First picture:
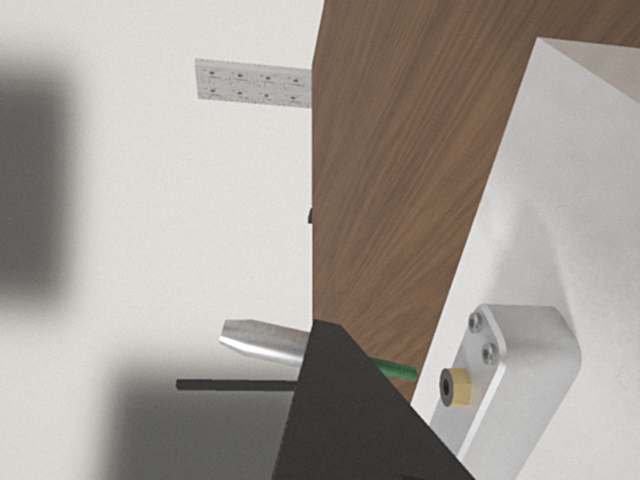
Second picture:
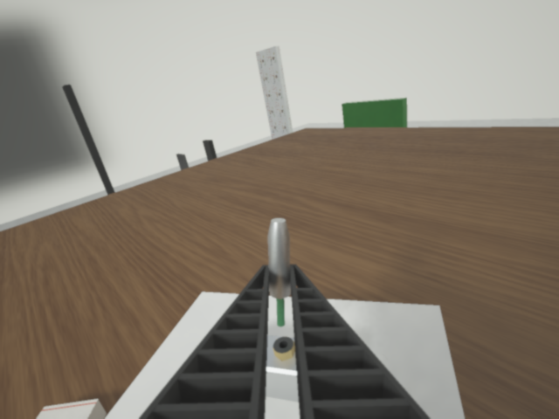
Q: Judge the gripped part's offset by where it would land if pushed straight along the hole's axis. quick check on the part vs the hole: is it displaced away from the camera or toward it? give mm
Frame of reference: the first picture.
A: away from the camera, 4.9 mm
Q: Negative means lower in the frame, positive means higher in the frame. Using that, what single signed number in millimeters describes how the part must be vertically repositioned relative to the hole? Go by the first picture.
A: -3.3 mm
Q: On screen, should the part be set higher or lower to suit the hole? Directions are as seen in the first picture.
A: lower
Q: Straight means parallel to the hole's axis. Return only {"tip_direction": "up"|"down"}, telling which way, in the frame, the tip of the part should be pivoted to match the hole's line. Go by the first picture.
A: {"tip_direction": "up"}
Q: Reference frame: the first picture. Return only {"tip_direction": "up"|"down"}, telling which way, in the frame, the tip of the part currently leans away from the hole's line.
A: {"tip_direction": "down"}
